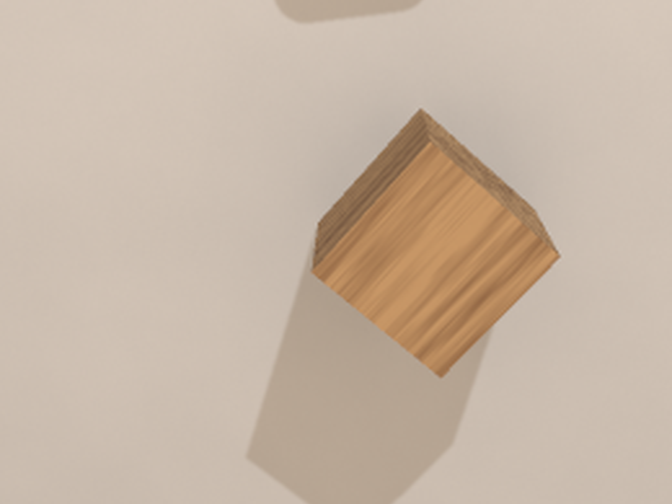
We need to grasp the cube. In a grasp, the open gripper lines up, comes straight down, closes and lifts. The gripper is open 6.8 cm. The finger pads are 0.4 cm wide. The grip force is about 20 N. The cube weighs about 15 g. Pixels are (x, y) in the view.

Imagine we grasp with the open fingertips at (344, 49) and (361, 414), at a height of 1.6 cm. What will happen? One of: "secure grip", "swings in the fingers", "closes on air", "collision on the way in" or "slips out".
slips out
